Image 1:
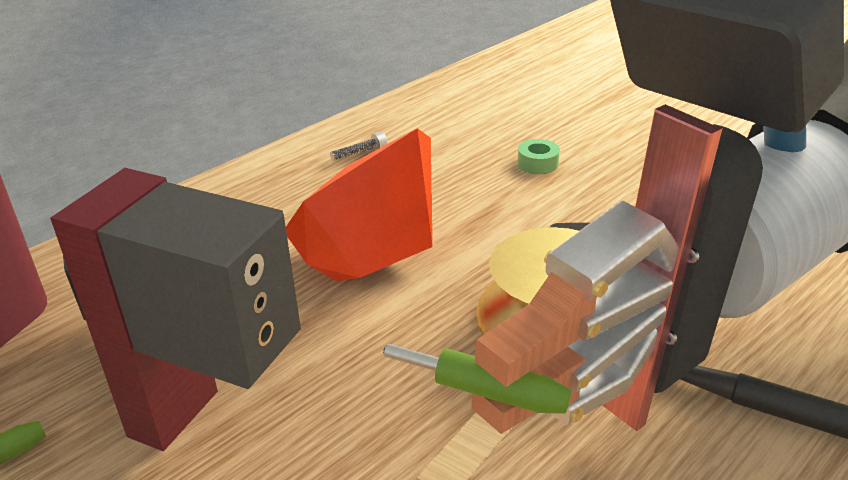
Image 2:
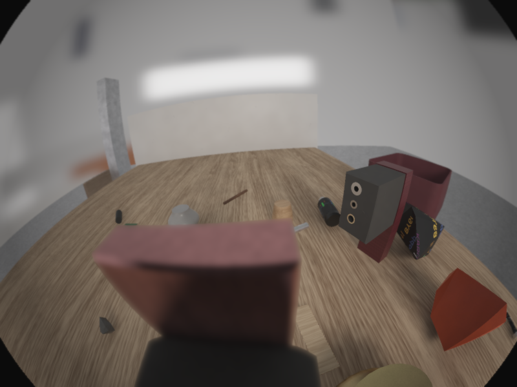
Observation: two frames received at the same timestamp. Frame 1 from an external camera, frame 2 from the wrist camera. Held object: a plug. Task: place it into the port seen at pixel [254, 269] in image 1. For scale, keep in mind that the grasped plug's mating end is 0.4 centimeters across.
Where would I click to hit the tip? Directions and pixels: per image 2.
[307, 224]
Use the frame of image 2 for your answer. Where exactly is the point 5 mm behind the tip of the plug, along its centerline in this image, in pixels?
[301, 227]
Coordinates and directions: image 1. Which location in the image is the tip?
[385, 349]
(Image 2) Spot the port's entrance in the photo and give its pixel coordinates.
[356, 188]
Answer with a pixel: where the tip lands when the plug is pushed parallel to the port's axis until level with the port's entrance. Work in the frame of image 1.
[258, 311]
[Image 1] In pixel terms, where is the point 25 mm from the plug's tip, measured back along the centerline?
[464, 372]
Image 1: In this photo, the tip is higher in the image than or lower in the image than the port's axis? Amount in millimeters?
12 mm lower
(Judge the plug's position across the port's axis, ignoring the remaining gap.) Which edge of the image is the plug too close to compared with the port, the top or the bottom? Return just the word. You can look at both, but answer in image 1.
bottom
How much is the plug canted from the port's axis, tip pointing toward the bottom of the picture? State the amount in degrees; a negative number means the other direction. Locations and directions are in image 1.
1
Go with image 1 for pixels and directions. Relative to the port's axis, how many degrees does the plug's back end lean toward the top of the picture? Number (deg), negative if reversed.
1
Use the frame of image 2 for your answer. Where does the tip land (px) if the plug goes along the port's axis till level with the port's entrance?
[351, 206]
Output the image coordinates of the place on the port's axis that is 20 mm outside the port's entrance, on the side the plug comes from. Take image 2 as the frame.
[338, 195]
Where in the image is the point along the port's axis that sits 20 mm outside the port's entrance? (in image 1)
[310, 285]
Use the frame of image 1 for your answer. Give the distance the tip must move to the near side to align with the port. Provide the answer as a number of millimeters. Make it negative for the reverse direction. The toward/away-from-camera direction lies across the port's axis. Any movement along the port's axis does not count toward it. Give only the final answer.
10
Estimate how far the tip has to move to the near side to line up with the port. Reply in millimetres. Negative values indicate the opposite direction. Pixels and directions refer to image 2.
11
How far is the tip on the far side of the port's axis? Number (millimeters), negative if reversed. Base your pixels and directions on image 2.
11
